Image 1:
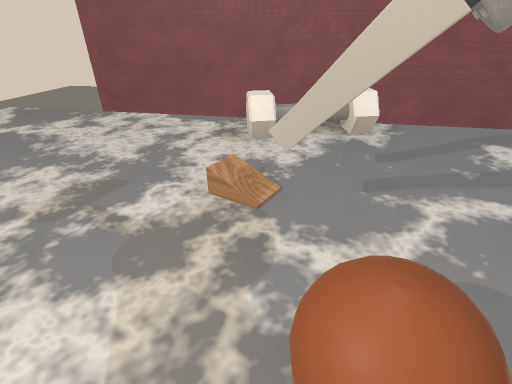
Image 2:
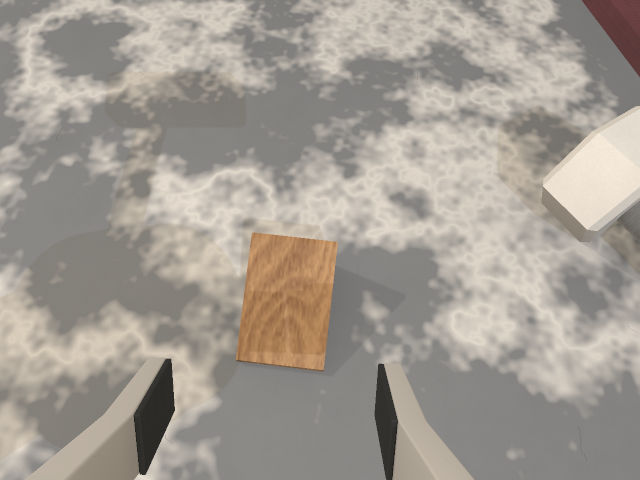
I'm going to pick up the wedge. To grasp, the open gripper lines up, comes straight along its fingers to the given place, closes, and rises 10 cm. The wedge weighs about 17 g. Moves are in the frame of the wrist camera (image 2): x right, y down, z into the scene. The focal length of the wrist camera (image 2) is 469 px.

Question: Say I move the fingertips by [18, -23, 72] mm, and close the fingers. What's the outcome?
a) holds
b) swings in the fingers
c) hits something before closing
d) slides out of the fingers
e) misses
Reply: c
